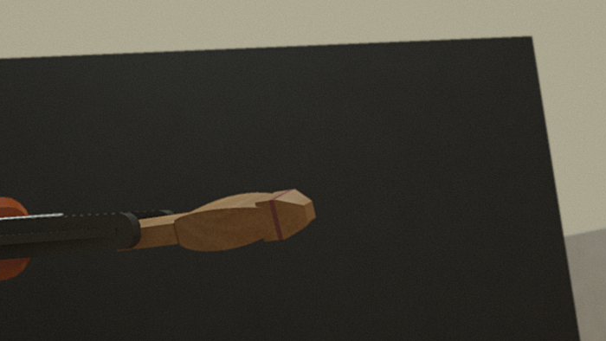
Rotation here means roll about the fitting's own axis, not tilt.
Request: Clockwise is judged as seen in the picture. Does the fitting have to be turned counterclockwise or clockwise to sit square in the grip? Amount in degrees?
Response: 13° clockwise
